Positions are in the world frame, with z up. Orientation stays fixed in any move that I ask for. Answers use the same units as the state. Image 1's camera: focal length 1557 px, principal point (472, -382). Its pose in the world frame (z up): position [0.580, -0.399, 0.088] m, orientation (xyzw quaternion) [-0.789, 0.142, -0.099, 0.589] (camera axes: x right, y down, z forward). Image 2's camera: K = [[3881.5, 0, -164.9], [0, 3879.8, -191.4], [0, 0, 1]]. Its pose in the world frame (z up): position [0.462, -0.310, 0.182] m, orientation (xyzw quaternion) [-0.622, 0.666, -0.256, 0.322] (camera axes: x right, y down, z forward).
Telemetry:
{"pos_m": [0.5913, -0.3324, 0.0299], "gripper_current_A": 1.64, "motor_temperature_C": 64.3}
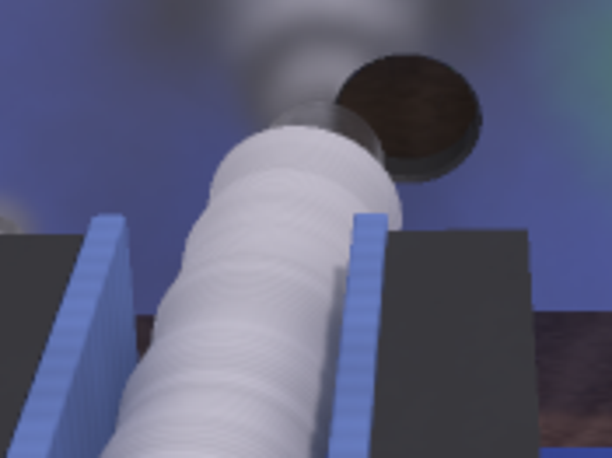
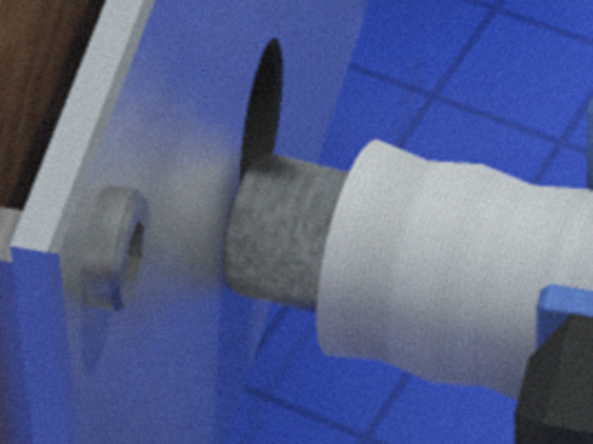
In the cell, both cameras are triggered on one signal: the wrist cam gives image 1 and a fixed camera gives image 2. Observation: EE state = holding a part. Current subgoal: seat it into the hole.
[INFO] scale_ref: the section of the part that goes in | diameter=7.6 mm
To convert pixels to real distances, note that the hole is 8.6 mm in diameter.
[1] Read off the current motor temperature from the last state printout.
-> 64.3 C

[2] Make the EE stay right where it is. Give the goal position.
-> [0.5913, -0.3324, 0.0299]

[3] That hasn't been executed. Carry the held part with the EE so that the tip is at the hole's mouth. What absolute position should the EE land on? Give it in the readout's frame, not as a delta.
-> [0.5963, -0.3337, 0.0319]
